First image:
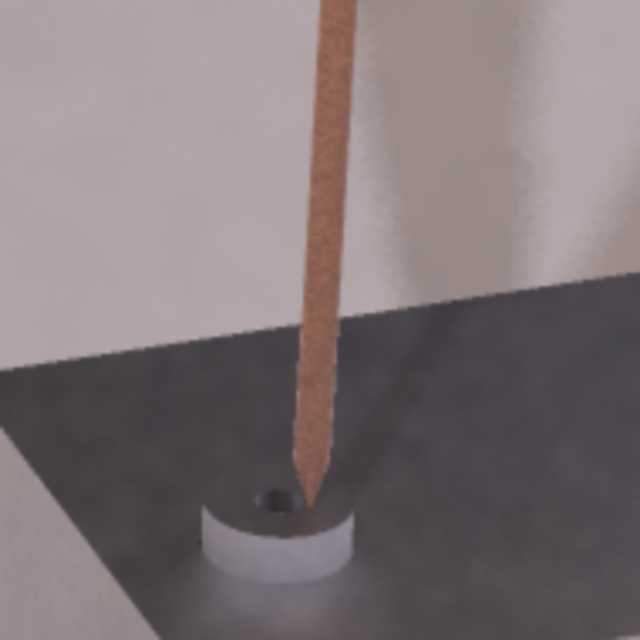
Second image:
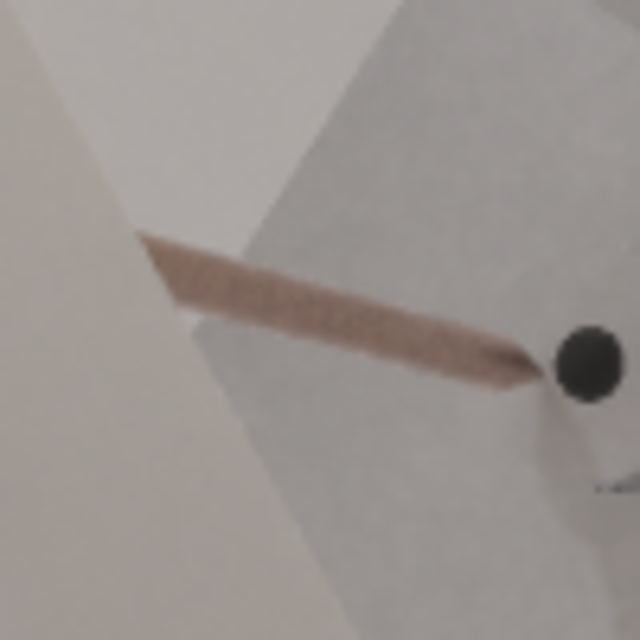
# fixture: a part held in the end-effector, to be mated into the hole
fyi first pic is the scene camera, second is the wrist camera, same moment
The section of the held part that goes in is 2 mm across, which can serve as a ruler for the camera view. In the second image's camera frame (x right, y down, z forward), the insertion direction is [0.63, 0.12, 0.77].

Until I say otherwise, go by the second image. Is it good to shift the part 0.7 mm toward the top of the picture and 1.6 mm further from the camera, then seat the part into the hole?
No. That move goes the wrong way. Swing the part's rear end 2° toward the bottom of the picture and 3° nearer to the camera, pivoting on its tip. Move the part 0.7 mm toward the top of the picture and 1.6 mm nearer to the camera. Then slide it straight in.
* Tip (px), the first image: (309, 504)
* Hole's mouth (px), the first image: (278, 500)
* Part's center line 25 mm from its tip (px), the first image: (333, 96)
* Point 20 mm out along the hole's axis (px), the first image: (294, 165)
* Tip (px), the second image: (541, 375)
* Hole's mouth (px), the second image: (589, 364)
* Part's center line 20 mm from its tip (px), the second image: (220, 286)
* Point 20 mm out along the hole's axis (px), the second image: (292, 306)
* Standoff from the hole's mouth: 0.2 mm
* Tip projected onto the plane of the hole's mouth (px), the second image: (543, 375)
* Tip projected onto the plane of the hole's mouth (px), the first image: (308, 507)
